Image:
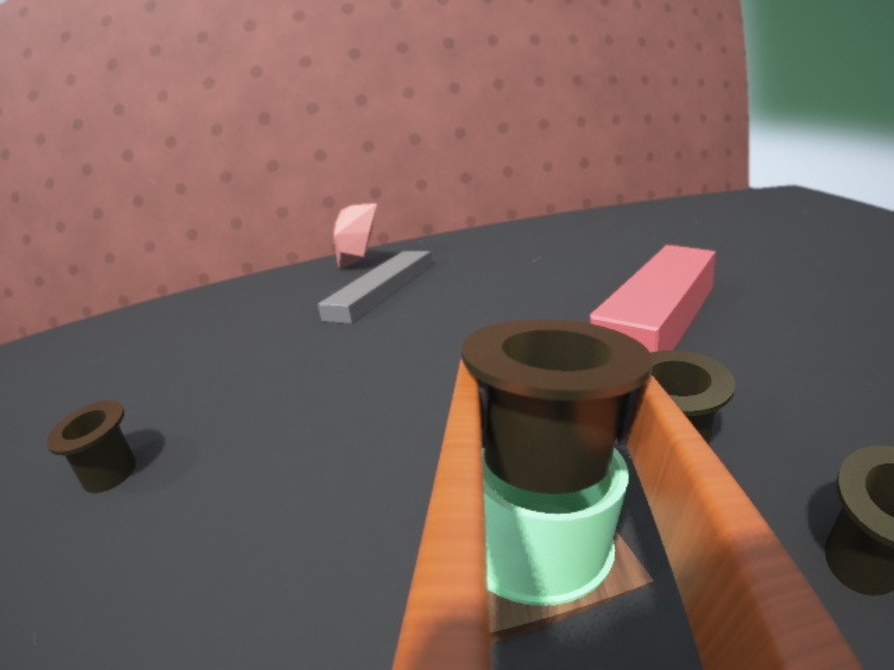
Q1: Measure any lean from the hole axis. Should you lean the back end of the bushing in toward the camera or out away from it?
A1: toward
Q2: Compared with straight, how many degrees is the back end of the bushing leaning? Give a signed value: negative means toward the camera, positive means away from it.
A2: +3°
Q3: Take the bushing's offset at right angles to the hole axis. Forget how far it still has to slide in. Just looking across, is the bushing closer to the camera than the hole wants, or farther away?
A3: closer
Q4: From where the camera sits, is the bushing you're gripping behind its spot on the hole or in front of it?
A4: In front
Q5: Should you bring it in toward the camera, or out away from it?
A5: Out away from it
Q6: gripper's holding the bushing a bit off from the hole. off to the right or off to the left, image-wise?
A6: to the left
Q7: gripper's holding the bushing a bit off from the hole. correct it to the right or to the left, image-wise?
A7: to the right
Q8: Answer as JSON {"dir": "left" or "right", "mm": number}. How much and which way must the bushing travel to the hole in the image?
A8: {"dir": "right", "mm": 1.1}
